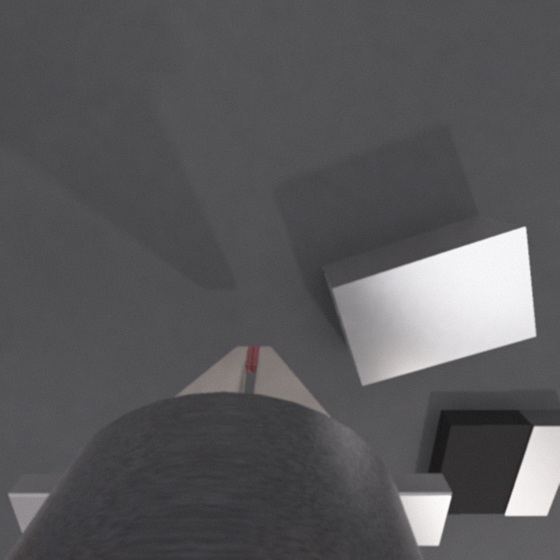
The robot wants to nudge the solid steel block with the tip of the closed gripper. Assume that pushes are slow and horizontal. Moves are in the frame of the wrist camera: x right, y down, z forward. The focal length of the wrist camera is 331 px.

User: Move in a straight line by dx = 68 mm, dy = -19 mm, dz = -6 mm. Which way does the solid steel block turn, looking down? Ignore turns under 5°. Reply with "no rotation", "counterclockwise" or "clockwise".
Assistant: no rotation

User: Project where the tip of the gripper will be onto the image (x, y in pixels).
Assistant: [403, 311]

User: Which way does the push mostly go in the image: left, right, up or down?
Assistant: right

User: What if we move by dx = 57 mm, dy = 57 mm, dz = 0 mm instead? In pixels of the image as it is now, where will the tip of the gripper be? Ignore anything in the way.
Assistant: [376, 472]

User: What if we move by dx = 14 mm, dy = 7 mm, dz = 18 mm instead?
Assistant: [282, 356]

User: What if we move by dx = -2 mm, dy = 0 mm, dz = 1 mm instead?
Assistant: [249, 349]
